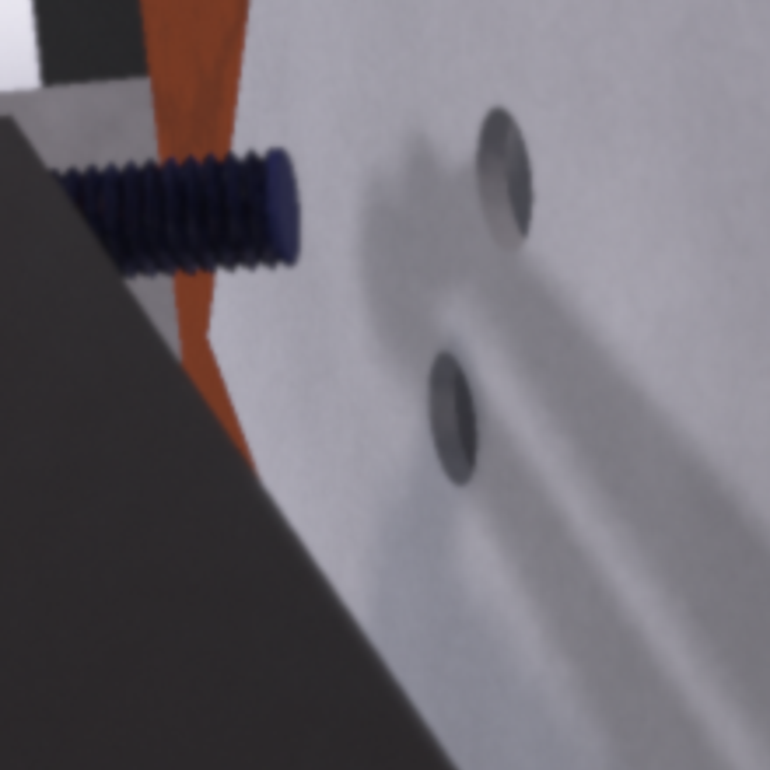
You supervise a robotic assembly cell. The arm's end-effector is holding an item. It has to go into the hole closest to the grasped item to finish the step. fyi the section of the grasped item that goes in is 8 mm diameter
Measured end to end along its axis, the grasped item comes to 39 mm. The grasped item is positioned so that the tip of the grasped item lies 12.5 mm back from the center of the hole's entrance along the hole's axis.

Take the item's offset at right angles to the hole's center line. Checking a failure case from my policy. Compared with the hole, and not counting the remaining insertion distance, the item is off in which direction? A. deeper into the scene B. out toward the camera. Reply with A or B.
A
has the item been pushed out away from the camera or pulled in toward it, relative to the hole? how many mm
pushed out away from the camera, 2.6 mm
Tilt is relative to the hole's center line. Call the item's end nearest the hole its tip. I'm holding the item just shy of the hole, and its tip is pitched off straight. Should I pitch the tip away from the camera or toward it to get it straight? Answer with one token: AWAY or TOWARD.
AWAY
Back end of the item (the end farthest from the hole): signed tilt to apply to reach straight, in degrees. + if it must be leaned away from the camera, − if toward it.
-26.1°
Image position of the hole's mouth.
(503, 179)
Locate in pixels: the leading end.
(289, 207)
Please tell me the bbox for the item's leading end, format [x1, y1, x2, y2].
[277, 146, 302, 267]
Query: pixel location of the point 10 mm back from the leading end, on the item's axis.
(131, 220)
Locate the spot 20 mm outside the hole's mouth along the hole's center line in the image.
(179, 209)
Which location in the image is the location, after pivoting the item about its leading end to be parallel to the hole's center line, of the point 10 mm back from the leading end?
(131, 221)
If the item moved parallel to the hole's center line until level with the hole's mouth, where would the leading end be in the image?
(489, 189)
